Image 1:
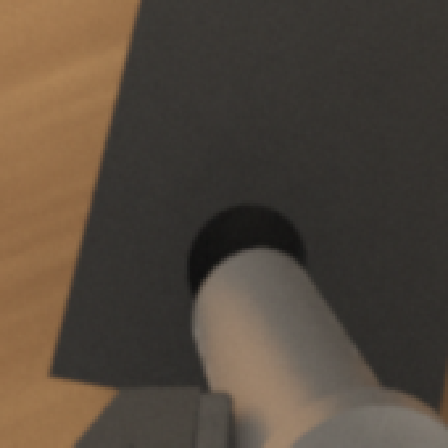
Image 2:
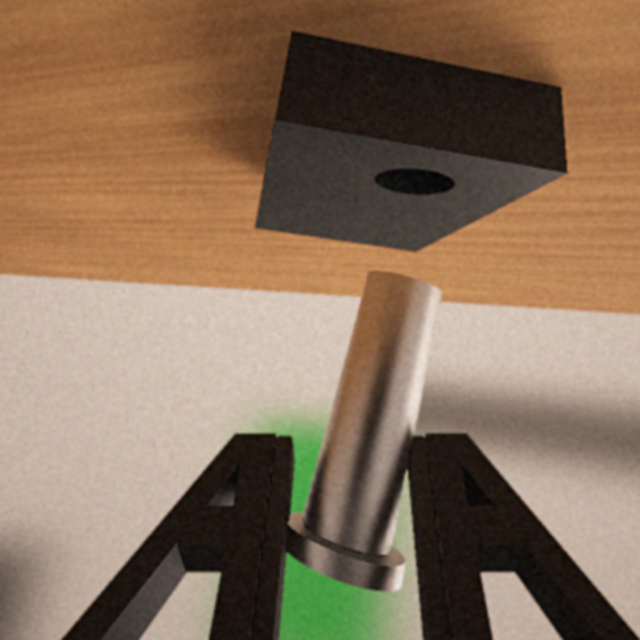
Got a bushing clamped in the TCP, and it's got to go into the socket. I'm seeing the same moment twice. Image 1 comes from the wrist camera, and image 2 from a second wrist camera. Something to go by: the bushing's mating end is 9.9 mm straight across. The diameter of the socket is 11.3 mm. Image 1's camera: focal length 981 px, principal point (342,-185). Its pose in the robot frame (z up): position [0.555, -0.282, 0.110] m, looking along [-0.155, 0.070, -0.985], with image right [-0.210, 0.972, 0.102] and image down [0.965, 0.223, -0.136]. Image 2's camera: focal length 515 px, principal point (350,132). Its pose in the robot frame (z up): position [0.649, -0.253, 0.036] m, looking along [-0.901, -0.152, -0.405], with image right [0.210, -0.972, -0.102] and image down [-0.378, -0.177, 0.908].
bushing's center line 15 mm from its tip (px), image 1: (298,404)
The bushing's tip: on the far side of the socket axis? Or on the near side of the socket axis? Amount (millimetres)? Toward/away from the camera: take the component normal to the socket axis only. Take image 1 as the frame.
near side, 0.6 mm
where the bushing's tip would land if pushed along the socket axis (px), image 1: (253,259)
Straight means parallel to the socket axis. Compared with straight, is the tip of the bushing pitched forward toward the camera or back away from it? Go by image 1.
The tip is pitched forward toward the camera.
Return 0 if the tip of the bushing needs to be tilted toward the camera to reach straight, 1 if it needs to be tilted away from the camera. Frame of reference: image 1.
1
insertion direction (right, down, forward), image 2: [0.10, -0.91, 0.41]
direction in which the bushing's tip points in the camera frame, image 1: [-0.28, 0.09, 0.96]
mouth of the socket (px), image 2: (414,182)
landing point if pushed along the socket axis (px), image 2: (410,183)
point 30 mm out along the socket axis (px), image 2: (401,424)
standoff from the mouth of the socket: 13.9 mm
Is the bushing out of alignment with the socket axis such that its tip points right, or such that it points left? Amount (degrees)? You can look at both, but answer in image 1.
left, 10.0°
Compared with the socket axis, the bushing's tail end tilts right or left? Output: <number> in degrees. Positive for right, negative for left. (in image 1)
+10.0
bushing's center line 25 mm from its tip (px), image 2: (351,507)
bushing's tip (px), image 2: (404,283)
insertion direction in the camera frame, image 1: [-0.10, 0.14, 0.99]
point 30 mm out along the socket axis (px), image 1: (250,415)
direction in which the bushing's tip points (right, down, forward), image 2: [0.28, -0.86, 0.43]
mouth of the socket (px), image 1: (247,266)
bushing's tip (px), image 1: (255,313)
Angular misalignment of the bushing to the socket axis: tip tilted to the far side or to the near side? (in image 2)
far side
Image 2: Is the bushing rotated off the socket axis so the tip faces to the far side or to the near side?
far side
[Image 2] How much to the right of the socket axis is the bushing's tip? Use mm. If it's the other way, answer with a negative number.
-0.6
